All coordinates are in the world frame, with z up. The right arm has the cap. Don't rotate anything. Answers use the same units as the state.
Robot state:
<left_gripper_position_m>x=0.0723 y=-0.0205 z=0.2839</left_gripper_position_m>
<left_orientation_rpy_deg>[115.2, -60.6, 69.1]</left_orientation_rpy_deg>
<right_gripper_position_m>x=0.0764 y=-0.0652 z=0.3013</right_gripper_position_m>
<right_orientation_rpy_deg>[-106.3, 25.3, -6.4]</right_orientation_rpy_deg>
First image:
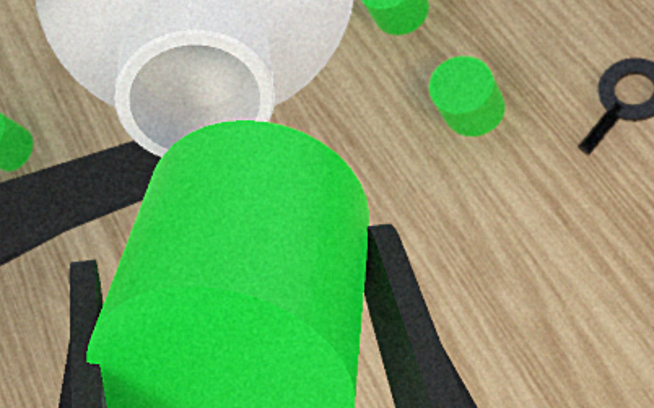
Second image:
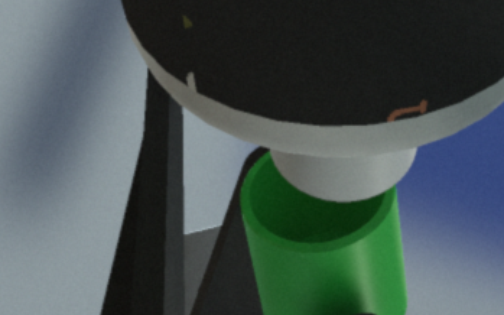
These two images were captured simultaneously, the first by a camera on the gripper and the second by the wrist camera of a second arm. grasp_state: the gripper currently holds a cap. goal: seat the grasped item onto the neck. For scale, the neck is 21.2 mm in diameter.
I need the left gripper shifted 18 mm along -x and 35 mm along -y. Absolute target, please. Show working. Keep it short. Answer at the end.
Now at x=0.0723 y=-0.0205 z=0.2839
Move by x=-0.0180 y=-0.0350 z=0.0000
x: 0.0723 - 0.0180 = 0.0543
y: -0.0205 - 0.0350 = -0.0555
z: 0.2839 + 0.0000 = 0.2839
Answer: x=0.0543 y=-0.0555 z=0.2839

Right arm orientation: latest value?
[-106.3, 25.3, -6.4]
